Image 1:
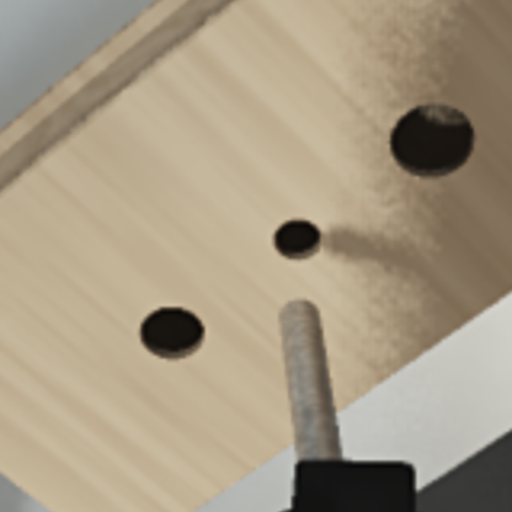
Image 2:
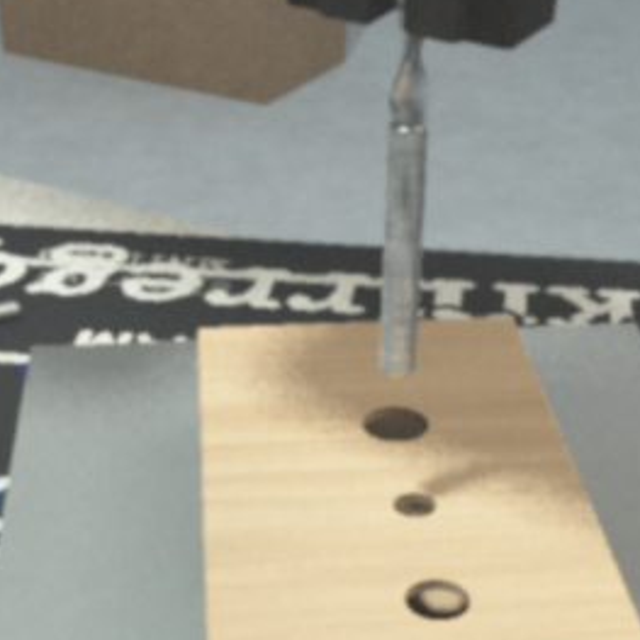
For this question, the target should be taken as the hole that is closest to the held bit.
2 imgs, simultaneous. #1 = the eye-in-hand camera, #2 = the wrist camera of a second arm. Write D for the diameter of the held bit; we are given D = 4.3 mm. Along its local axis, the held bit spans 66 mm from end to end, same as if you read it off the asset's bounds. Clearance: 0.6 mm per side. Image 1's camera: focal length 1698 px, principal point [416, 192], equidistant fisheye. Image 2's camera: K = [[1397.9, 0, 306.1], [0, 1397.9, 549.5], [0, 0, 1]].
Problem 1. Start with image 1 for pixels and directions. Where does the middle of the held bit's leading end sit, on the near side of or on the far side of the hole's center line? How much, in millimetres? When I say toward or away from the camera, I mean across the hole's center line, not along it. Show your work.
Image 1: leading end at [299, 314], hole at [297, 240]
Image 2: leading end at [397, 370], hole at [414, 504]
Let g be the gap along the axis, d the offset away from image 1's camera, and s the offset to the right in image 1
s ≈ -0.3 mm
In image 1 it looks 7.5 mm out along the axis: 0.55 g + 0.84 d = 7.5
In image 2 it looks 15.8 mm out along the axis: 0.82 g - 0.27 d + 0.5 s = 15.8
Solving: g = 18.4 mm, d = -3.1 mm
Answer: Near side, 3.1 mm
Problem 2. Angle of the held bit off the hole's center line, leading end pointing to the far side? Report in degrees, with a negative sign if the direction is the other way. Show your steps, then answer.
Leading end at [299, 314]
20 mm back along its center line: [316, 435]
If it were straight, that would be at [306, 440]
The difference has a component of 3.8 px to the near side
At about 8.26 px/mm, that's 3.8 / 8.26 = 0.5 mm
Its back end leans asin(0.5 / 20) = 1° that way, so its leading end points to the far side
Answer: 1
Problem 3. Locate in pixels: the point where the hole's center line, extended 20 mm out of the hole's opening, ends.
[303, 347]
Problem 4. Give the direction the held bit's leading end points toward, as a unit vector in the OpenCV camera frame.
[-0.14, -0.50, 0.85]
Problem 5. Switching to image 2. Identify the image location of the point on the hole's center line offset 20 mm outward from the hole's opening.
[421, 364]
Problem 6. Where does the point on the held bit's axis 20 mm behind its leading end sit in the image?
[404, 207]
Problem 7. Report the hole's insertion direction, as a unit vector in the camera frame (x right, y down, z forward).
[0.00, 0.80, 0.60]
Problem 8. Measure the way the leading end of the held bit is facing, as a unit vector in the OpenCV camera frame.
[-0.01, 0.83, 0.55]
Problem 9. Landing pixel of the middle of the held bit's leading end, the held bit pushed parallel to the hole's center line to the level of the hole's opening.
[392, 497]
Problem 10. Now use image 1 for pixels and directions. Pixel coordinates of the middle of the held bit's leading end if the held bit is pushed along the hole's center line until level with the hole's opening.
[293, 217]
